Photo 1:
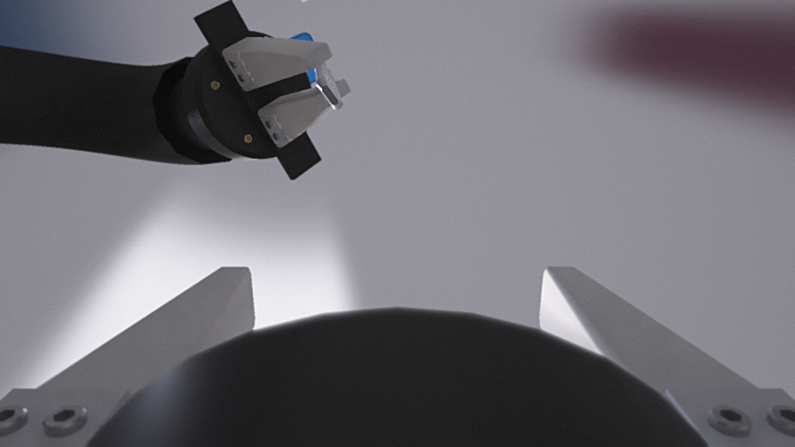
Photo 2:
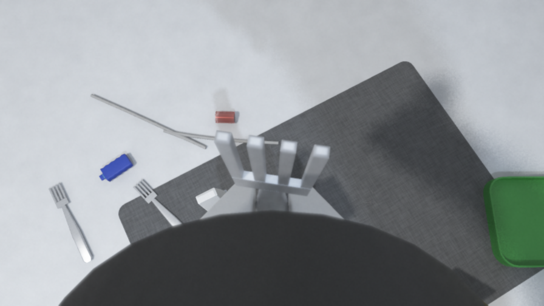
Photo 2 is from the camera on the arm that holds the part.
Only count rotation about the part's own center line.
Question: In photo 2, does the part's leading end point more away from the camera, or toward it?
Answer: away
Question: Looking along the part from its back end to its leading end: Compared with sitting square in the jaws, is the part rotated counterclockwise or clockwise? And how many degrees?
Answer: 9° clockwise
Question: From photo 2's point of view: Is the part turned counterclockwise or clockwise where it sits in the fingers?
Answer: clockwise
